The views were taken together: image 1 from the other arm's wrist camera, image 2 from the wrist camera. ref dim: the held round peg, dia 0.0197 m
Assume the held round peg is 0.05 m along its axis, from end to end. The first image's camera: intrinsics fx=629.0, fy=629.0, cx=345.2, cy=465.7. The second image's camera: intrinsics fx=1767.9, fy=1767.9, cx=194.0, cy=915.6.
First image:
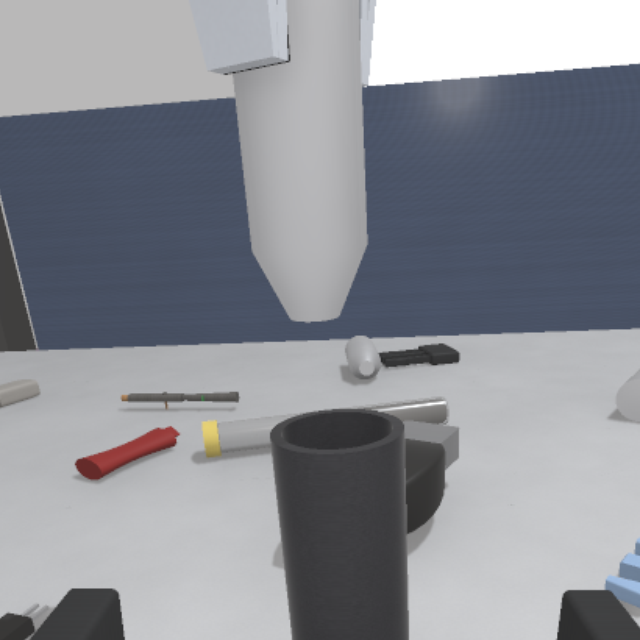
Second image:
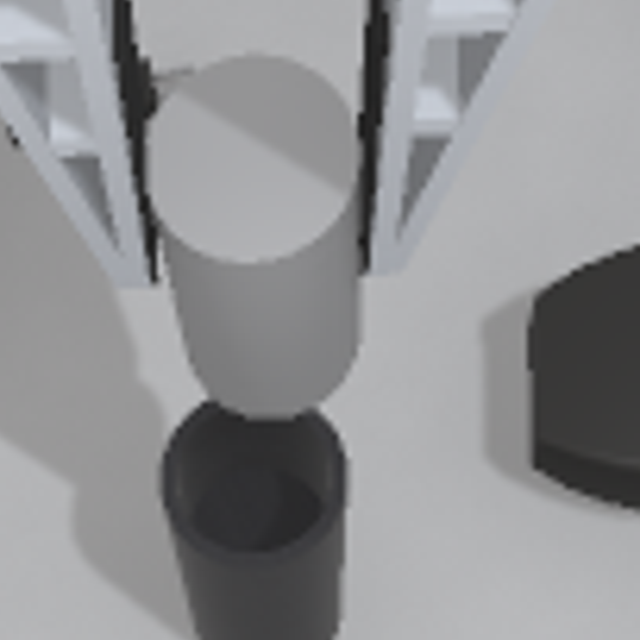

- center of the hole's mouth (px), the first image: x=337, y=429
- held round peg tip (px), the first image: x=314, y=316
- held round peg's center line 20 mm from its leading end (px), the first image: x=306, y=194
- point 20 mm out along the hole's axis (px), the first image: x=329, y=317
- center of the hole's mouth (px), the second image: x=253, y=477
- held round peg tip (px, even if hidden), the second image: x=277, y=375
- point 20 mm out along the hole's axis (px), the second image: x=247, y=416
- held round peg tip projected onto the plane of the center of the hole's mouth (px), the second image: x=280, y=436
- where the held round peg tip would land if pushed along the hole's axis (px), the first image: x=322, y=420

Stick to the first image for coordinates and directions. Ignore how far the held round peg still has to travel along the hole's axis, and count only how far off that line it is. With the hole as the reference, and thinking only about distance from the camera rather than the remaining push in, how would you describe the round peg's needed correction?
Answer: Closer to the camera

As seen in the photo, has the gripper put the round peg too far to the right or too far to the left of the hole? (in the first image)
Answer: It has put it too far to the left.

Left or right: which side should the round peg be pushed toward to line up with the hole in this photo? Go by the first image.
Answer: right
